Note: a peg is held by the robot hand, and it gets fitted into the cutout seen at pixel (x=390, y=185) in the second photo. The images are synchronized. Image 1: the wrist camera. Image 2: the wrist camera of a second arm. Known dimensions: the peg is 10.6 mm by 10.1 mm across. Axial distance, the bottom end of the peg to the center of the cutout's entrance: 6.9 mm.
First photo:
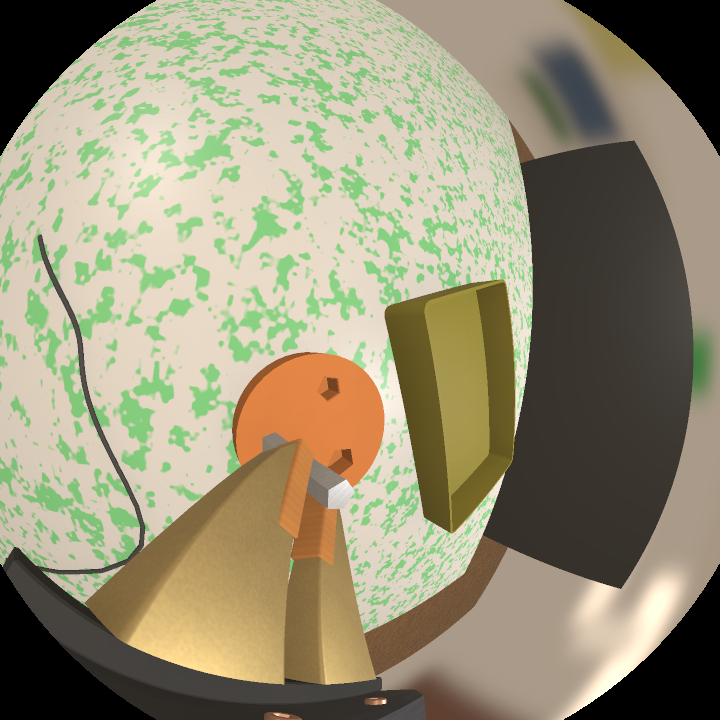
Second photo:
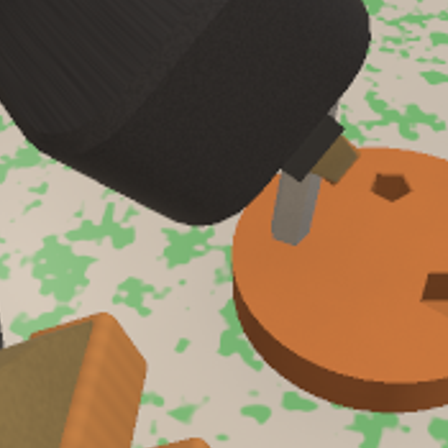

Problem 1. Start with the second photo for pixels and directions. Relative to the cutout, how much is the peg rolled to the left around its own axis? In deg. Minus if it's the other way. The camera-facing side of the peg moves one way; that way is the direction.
-21
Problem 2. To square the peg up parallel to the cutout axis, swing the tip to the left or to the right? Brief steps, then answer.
Tip at [288, 231]
10 mm back along its center line: [294, 204]
If it were straight, that would be at [289, 205]
The difference has a component of 4.3 px to the right
At about 3.83 px/mm, that's 4.3 / 3.83 = 1.1 mm
Its rear end leans asin(1.1 / 10) = 6° that way, so its tip points to the left
Final answer: right
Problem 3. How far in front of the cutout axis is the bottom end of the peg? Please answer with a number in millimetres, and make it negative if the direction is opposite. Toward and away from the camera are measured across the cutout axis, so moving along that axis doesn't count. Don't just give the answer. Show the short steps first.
The second photo: tip at [288, 231], cutout at [390, 185]
The first photo: tip at [271, 443], cutout at [329, 388]
Let g be the gap along the axis, d the offset away from the second photo's camera, and s the offset to the right in the second photo
s ≈ -27.3 mm
In the second photo it looks -16.4 mm out along the axis: 0.73 g + 0.68 d + 0.05 s = -16.4
In the first photo it looks 32.8 mm across the axis (down is positive): -0.99 d - 0.14 s = 32.8
Solving: g = 6.7 mm, d = -29.3 mm
Final answer: 29.3
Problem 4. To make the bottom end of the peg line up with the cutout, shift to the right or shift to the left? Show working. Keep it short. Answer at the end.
Tip at [288, 231], cutout at [390, 185]
Gap along the axis ≈ 6.9 mm
Pushed straight in, it lands at [287, 248]
Its miss has a component of 95.5 px to the left
Scale that way ≈ 3.49 px/mm
Offset = 95.5 / 3.49 = 27.4 mm
Final answer: right
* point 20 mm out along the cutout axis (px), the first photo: [350, 396]
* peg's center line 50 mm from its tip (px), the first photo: [337, 494]
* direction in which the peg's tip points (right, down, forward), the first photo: [-0.66, -0.05, 0.75]
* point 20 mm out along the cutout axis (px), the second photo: [398, 134]
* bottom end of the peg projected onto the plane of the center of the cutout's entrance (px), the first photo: [267, 438]
